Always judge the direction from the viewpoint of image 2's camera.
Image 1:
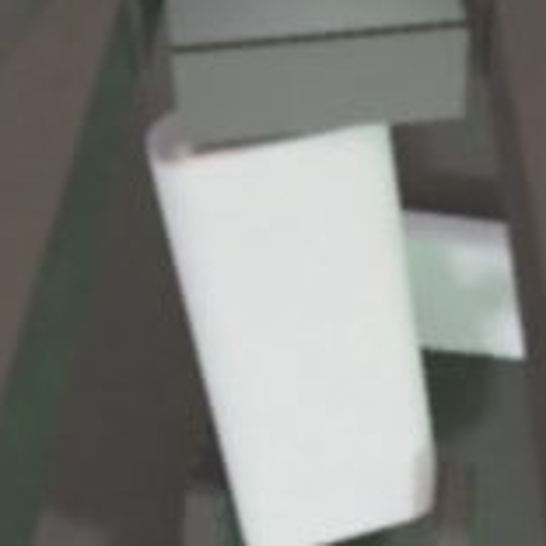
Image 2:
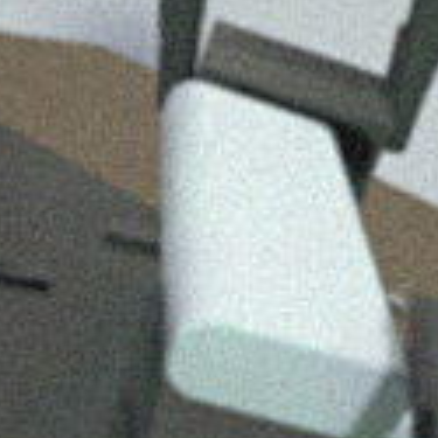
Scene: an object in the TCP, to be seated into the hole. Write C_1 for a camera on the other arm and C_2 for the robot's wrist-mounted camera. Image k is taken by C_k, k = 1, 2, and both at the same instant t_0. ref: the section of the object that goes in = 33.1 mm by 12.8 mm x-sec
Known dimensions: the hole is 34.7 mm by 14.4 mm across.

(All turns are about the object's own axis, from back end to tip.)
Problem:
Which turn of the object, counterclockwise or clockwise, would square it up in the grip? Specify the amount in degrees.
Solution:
Counterclockwise, 22°
